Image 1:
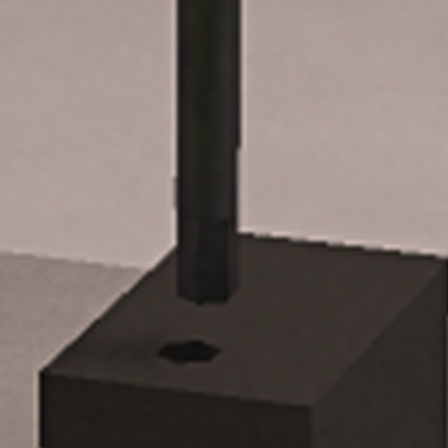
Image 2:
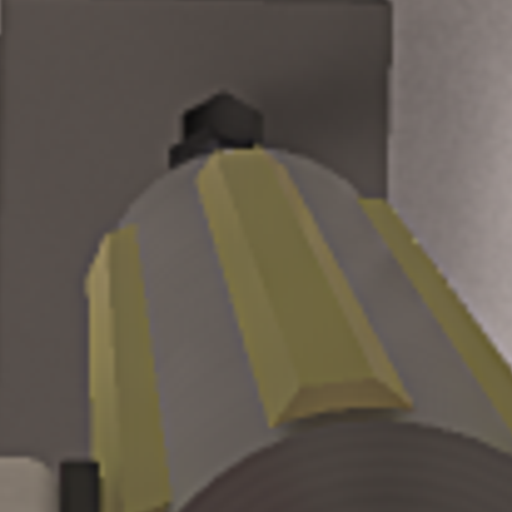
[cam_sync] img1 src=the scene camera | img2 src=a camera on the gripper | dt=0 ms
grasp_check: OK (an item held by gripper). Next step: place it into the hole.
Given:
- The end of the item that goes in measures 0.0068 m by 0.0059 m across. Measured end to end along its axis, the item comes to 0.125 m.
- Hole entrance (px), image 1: (188, 352)
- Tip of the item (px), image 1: (207, 294)
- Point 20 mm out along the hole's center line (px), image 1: (187, 176)
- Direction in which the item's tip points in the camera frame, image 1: [-0.03, 0.93, 0.37]
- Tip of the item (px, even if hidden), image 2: (207, 170)
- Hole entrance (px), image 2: (222, 137)
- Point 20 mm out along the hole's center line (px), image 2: (245, 188)
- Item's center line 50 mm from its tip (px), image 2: (247, 289)
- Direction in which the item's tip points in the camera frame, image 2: [0.04, 0.00, 1.00]
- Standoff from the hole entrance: 6.3 mm
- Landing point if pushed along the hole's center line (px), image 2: (201, 154)
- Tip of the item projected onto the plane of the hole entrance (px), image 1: (207, 349)

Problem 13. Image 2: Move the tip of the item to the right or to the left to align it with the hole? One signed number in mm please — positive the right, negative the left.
1.6

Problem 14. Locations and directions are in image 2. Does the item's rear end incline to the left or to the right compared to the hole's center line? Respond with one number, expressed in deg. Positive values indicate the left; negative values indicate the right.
2

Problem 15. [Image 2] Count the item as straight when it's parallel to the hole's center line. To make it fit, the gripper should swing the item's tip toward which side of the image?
Left

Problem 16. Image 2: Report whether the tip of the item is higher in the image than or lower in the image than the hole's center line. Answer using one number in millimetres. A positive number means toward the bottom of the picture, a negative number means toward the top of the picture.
1.4

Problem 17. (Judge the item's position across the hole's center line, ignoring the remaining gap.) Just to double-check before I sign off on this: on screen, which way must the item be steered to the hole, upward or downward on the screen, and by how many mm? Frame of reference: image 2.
Upward, 1.4 mm

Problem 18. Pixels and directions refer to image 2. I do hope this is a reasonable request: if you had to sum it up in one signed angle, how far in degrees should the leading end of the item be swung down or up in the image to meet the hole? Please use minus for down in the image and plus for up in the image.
+3°

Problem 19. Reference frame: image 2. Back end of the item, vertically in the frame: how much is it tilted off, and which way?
3°, up
